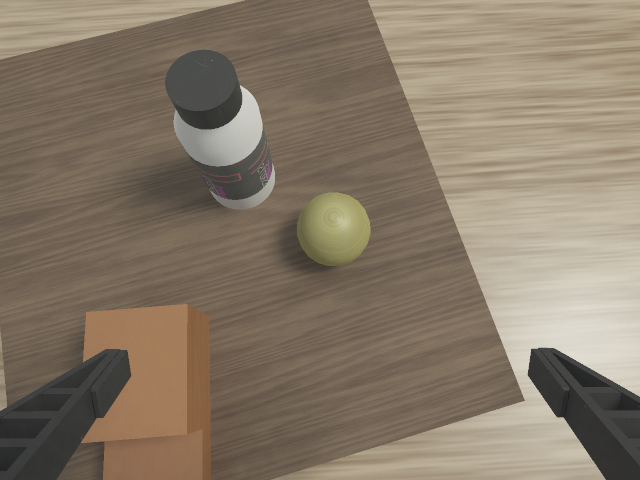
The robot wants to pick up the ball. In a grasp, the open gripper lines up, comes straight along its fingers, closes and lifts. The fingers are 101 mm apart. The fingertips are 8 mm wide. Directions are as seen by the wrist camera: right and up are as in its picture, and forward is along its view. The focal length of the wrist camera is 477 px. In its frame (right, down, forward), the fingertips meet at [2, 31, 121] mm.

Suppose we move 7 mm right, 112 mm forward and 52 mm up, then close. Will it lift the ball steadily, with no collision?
No

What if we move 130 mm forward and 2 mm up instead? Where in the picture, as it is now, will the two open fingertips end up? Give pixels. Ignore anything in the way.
[228, 295] and [420, 294]

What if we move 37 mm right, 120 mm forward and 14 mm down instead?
[297, 328] and [497, 327]

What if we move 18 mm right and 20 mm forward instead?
[218, 345] and [560, 343]

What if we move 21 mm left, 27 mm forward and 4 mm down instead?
[95, 353] and [421, 352]

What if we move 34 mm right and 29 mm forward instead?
[275, 338] and [597, 337]

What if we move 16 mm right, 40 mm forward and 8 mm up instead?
[224, 309] and [524, 308]

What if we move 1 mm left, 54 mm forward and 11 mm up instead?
[184, 294] and [460, 292]
